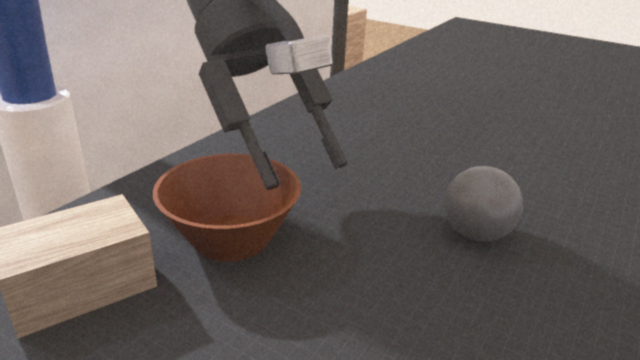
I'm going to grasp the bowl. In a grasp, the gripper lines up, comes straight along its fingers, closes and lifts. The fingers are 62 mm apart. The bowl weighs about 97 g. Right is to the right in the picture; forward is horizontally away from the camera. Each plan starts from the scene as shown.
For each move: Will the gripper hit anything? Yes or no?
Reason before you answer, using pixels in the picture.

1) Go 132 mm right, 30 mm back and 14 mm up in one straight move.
Path of the gripper's tip: (309, 176) to (472, 185)
Height above the table: 45 mm to 59 mm
After 12 mm, a finger hits the bowl at (289, 188).
Answer: Yes

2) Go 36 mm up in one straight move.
Path of the gripper's tip: (309, 176) to (310, 139)
Height above the table: 45 mm to 81 mm
Nothing is in the way.
Answer: No

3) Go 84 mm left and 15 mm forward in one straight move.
Path of the gripper's tip: (309, 176) to (215, 164)
Height above the table: 45 mm to 45 mm
After 70 mm, a finger hits the bowl at (182, 165).
Answer: Yes
